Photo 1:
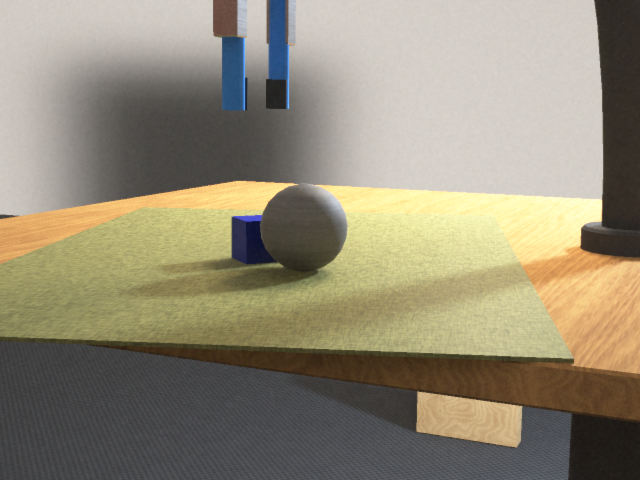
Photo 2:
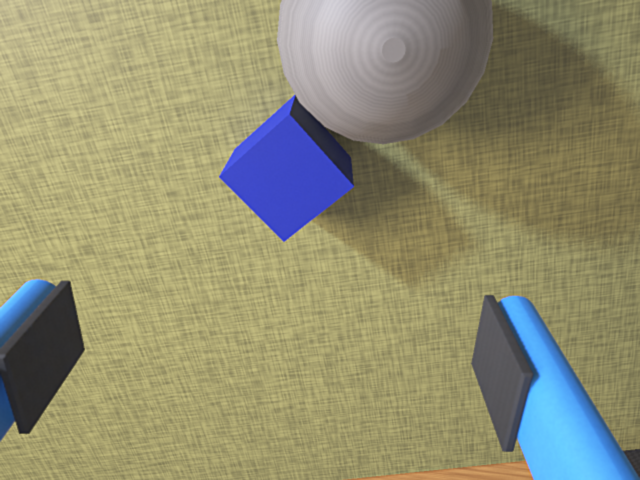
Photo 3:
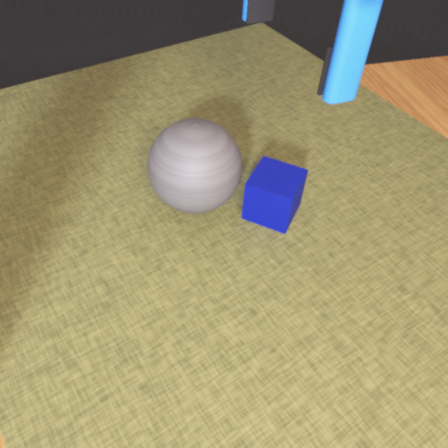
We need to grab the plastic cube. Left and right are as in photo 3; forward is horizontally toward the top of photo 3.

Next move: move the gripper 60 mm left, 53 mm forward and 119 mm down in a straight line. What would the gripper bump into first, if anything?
The ball
